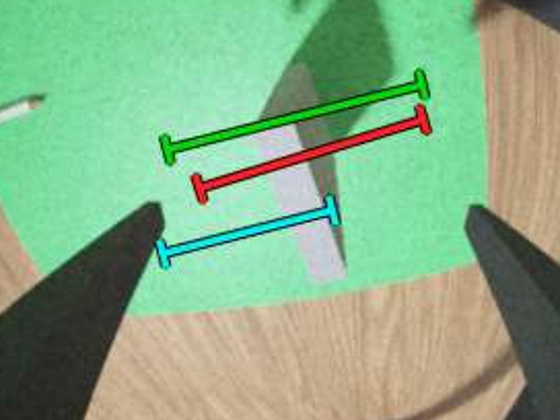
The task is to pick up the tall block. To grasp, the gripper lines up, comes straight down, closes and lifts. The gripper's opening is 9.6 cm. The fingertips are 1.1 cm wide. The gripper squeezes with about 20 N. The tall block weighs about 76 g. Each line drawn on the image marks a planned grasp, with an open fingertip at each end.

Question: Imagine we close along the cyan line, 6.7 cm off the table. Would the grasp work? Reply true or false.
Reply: false
